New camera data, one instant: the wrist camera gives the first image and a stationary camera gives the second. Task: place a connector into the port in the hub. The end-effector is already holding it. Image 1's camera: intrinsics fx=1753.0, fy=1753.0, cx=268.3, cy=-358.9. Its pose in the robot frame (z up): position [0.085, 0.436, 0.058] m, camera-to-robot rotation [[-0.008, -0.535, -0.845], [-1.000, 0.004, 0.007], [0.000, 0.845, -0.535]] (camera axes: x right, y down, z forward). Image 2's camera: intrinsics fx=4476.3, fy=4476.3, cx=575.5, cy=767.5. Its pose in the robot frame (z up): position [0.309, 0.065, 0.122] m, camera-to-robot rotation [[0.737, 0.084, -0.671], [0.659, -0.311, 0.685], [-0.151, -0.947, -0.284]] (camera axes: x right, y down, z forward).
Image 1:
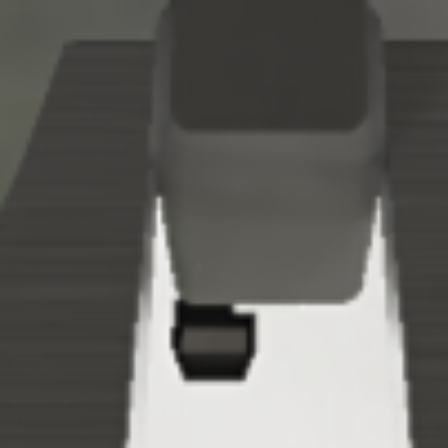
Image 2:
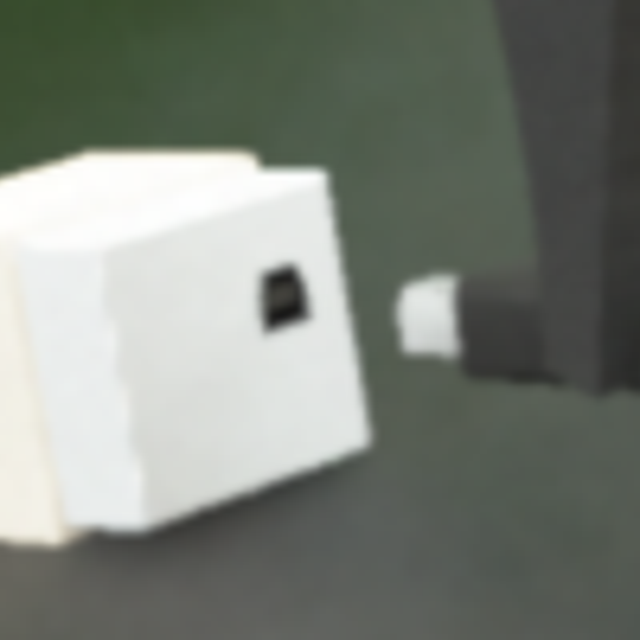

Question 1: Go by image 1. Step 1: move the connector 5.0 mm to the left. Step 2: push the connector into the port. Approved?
Yes. It's already straight, so go ahead.
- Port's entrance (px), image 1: (214, 339)
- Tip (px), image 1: (268, 267)
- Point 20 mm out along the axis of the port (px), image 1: (211, 294)
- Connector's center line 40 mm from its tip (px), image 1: (268, 105)
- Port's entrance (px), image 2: (283, 297)
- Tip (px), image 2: (422, 312)
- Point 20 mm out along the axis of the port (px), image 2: (394, 300)
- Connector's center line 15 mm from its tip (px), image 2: (513, 318)
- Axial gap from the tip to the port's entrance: 29.7 mm
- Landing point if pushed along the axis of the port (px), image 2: (254, 307)
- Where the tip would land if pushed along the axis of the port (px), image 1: (265, 337)
